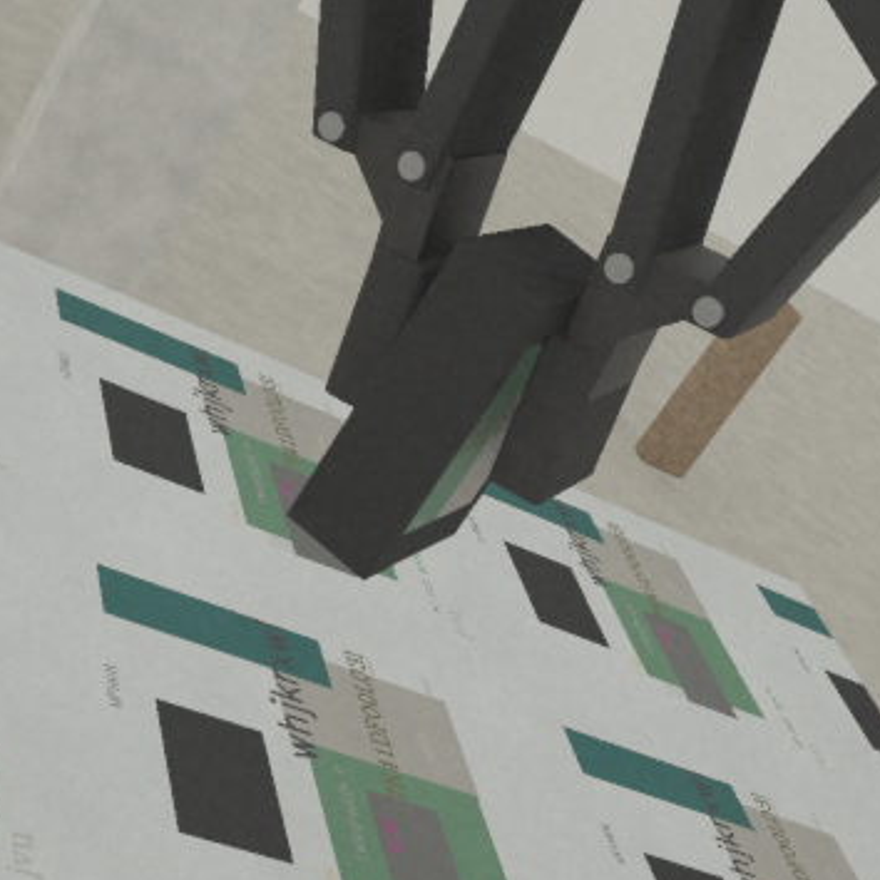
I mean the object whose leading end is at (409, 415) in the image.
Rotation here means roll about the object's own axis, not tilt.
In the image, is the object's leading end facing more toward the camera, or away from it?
Toward
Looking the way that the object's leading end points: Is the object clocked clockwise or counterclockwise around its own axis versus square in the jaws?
Counterclockwise
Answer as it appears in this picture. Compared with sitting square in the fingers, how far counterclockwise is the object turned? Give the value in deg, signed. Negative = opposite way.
-11
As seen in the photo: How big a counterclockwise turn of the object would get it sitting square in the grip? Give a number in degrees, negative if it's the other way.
+11
